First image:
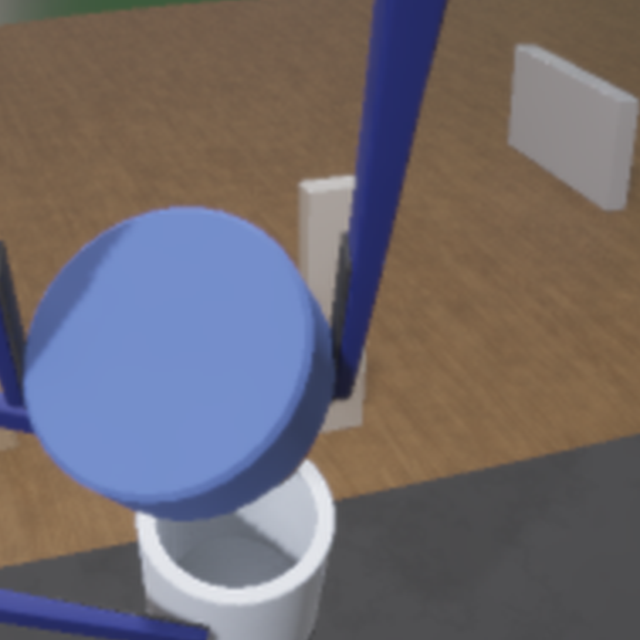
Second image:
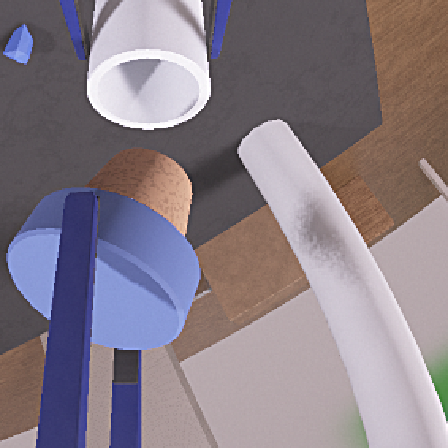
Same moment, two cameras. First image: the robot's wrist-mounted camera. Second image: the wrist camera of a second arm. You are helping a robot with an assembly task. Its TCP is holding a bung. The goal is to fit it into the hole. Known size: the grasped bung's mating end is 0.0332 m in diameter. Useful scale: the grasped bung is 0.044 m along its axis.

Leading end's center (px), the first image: [246, 426]
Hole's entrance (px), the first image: [235, 514]
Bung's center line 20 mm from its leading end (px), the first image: [210, 393]
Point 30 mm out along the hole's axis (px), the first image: [238, 435]
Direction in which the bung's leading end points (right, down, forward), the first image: [0.38, 0.27, 0.89]
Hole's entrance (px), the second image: [148, 93]
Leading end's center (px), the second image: [148, 183]
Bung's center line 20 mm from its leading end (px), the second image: [124, 231]
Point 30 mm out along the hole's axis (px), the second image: [148, 171]
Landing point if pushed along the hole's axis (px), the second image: [148, 96]
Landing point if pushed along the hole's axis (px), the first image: [242, 514]

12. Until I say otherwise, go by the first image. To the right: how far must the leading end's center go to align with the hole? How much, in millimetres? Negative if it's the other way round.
-1.4

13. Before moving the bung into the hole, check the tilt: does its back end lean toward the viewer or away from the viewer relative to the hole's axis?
Toward

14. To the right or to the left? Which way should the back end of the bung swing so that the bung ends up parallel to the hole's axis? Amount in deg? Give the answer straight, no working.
18 deg right

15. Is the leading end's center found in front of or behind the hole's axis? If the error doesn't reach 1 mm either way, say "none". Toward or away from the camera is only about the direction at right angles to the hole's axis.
none

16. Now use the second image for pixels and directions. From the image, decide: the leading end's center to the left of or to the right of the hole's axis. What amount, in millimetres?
0.1 mm right
